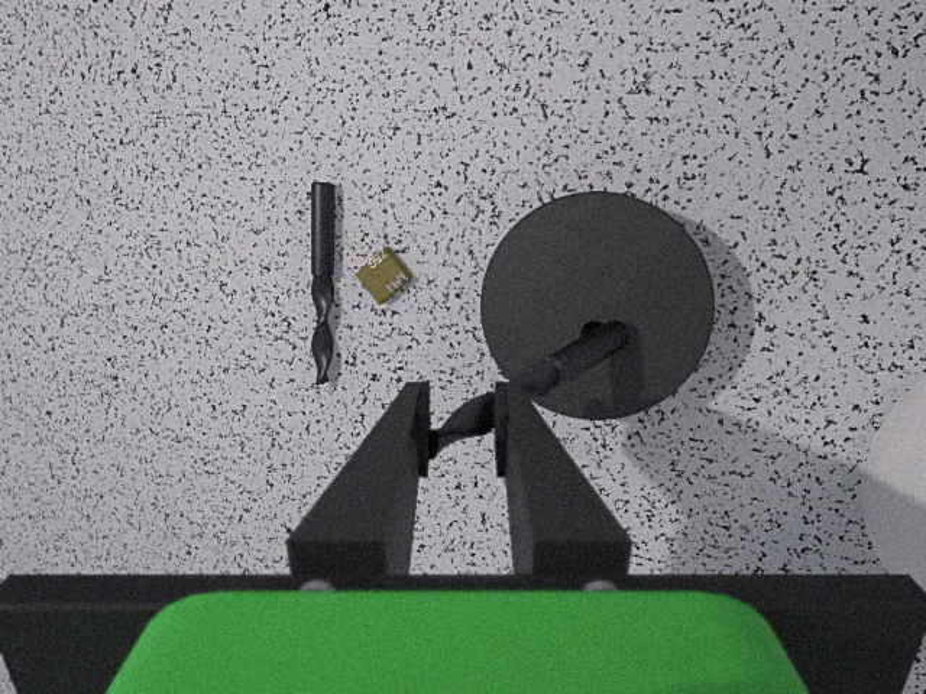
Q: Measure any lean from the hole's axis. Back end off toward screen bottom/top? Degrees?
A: Toward screen bottom, 10°

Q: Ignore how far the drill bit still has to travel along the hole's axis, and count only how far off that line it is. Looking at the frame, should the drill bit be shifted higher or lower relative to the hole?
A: Lower

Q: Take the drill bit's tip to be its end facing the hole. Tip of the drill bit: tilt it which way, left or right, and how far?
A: 25° to the left

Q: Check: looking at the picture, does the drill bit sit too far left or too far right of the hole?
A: Too far right

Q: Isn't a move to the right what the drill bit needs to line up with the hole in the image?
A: No
